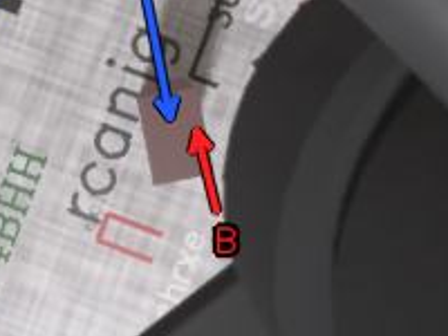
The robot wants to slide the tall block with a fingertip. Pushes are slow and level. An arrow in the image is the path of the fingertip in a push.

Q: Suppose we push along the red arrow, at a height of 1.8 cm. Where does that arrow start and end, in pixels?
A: From (216, 211) to (196, 131)

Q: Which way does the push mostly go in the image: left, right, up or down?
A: up

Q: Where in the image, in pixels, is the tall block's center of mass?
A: (171, 120)

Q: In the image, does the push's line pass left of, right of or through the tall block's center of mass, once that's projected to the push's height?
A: Right of it

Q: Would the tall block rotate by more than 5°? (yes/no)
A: yes
